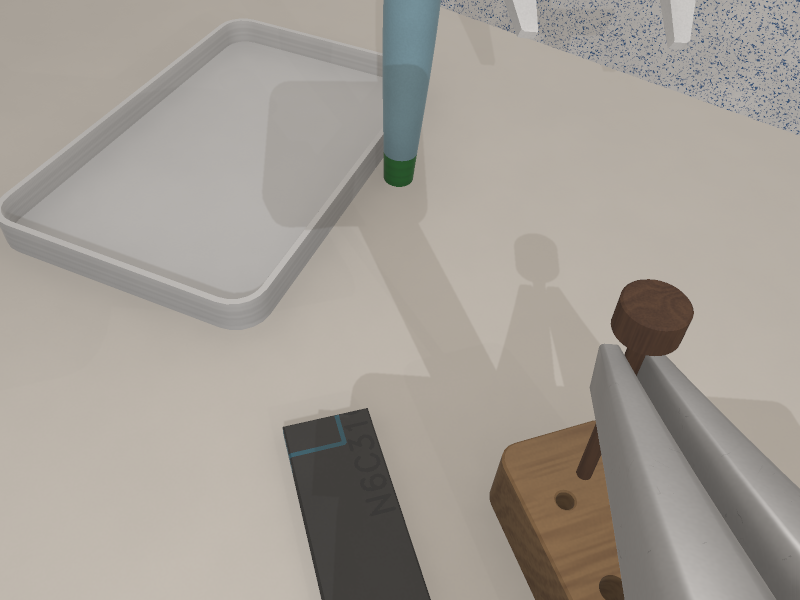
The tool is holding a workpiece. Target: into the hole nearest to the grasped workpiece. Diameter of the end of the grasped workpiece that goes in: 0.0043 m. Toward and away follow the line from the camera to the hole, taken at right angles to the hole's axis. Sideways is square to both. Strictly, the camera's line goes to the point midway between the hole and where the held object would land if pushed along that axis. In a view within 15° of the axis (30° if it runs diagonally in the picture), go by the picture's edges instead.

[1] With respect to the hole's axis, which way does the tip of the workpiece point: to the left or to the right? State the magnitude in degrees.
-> Right, 2°
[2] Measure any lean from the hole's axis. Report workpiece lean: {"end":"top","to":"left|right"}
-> {"end":"top","to":"left"}
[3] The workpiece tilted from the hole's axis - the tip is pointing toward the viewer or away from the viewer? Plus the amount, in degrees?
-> Toward, 1°
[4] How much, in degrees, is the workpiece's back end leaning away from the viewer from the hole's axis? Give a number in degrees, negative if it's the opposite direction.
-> 1
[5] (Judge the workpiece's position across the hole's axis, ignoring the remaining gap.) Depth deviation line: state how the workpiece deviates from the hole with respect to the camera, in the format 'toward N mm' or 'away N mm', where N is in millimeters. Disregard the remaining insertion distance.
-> away 7 mm
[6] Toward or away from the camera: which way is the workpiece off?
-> Away from the camera
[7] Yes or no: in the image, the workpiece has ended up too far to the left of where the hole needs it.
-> No
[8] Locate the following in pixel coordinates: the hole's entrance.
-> (565, 500)
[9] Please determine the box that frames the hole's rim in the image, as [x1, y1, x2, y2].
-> [556, 491, 575, 509]
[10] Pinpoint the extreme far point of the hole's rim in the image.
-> (569, 492)
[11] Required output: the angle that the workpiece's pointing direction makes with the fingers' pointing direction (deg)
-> 70°
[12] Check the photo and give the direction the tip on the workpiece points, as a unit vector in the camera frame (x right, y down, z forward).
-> [-0.03, 0.70, 0.72]
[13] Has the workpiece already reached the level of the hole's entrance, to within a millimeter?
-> No
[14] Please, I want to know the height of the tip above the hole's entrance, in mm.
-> 6 mm
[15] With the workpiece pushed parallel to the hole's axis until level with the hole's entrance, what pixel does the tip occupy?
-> (578, 484)
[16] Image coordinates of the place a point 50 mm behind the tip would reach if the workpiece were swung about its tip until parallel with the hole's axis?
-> (640, 364)
